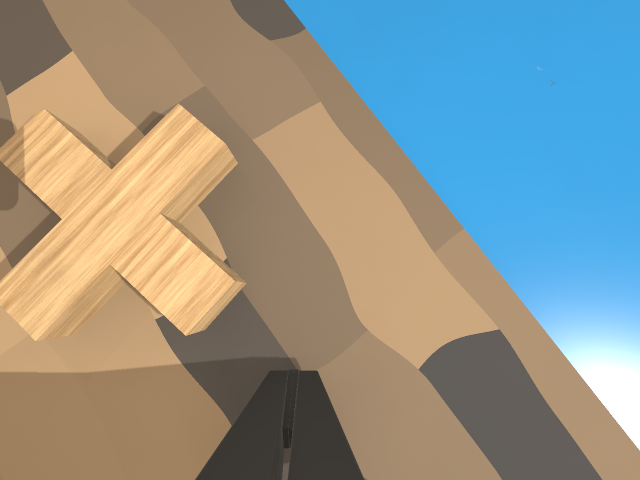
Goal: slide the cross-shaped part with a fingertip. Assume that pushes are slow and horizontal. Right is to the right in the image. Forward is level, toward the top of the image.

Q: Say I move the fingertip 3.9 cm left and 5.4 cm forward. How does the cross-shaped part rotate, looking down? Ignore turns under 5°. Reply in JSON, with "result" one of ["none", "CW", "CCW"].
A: {"result": "CCW"}

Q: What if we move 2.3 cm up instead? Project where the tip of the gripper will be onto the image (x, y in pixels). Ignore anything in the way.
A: [288, 396]
